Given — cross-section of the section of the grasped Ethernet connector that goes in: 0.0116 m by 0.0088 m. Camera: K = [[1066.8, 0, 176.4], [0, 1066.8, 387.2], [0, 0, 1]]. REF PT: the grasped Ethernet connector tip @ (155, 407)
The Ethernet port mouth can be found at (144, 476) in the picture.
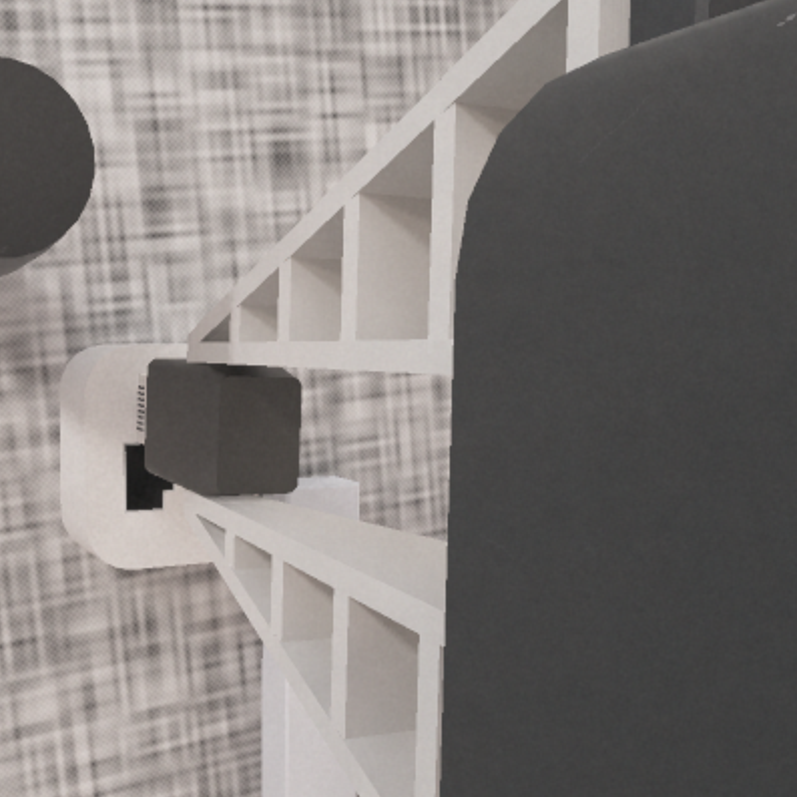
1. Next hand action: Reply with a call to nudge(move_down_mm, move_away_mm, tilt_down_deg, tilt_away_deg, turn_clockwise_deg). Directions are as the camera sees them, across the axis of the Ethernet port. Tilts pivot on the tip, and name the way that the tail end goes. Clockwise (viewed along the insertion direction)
nudge(12.2, 4.5, -1, 1, -2)
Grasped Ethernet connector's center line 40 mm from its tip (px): (250, 433)
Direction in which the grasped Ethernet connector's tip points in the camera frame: [-0.34, -0.07, 0.94]
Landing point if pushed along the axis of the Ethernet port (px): (140, 404)
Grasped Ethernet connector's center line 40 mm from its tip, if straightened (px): (255, 426)
